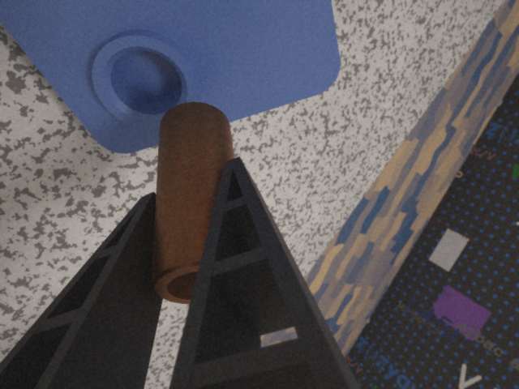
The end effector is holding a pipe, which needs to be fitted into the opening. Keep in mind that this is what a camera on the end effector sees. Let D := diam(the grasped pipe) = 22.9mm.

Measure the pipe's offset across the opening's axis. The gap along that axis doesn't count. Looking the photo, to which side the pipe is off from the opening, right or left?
Right
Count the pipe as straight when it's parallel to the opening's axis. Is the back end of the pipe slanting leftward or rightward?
It slants rightward.
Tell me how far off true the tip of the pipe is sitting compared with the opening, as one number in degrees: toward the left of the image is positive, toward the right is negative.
6.2°
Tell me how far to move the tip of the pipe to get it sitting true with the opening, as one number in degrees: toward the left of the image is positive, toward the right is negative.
-6.2°
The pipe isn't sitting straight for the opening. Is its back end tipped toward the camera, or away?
Away
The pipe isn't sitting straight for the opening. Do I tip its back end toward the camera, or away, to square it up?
Toward
